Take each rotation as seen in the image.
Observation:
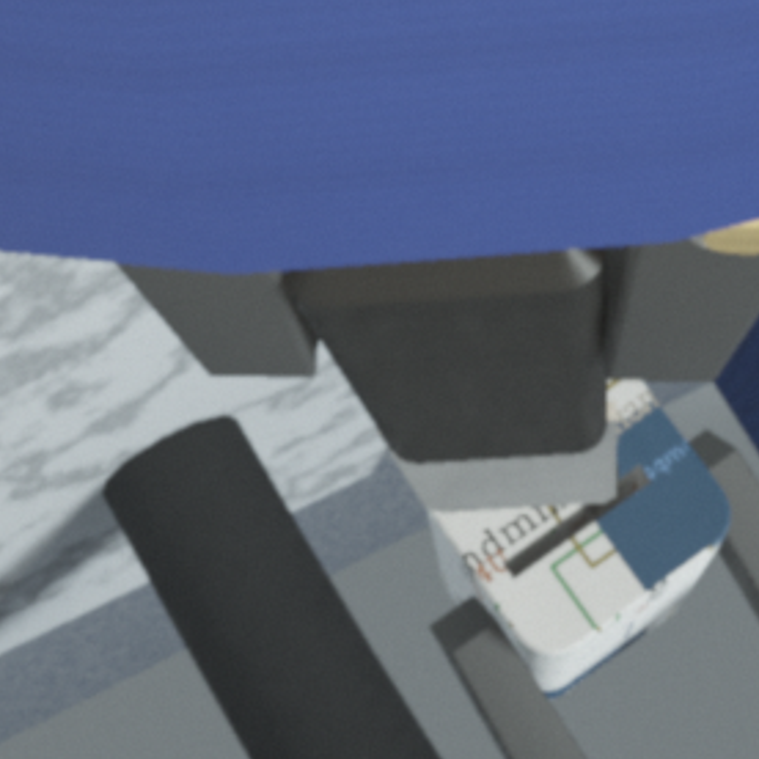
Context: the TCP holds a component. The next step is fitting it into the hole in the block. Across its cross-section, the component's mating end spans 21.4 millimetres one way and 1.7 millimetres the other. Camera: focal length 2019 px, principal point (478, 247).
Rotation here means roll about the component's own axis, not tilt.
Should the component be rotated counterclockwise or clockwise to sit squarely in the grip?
Clockwise

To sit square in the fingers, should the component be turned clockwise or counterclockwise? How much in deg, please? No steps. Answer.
Clockwise, 3.9°

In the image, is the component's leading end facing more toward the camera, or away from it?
Away
